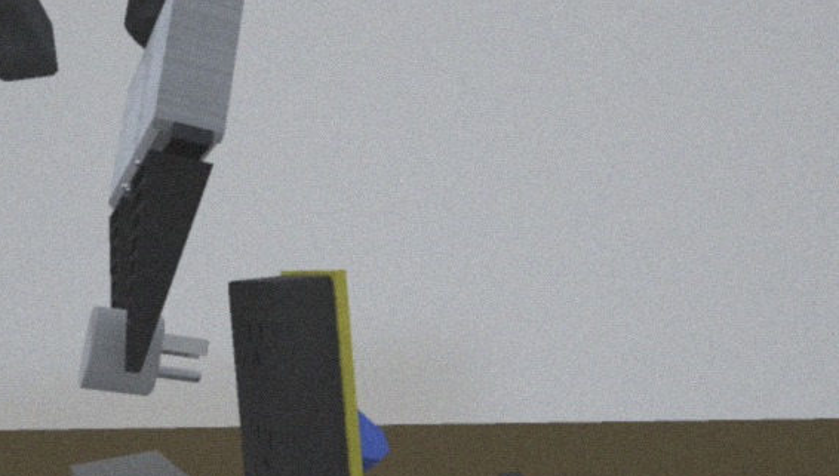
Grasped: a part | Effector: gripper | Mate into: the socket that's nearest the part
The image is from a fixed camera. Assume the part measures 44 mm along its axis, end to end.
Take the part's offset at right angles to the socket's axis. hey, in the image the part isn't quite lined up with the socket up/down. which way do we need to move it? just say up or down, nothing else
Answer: up
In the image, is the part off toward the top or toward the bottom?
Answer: Bottom
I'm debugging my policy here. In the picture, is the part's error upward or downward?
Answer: Downward
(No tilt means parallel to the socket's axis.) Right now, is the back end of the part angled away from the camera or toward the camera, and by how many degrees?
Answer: Away from the camera, 5 degrees
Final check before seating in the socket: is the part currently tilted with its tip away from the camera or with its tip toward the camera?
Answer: It is tilted with its tip 5° toward the camera.
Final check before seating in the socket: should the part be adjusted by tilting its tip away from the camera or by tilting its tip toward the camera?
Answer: It should be adjusted by tilting its tip 5° away from the camera.
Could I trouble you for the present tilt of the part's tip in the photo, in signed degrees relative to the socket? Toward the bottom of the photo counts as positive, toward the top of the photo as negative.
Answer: +16°
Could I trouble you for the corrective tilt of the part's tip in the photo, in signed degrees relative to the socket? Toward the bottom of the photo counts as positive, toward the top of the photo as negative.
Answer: -16°
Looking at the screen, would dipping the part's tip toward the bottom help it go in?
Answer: No
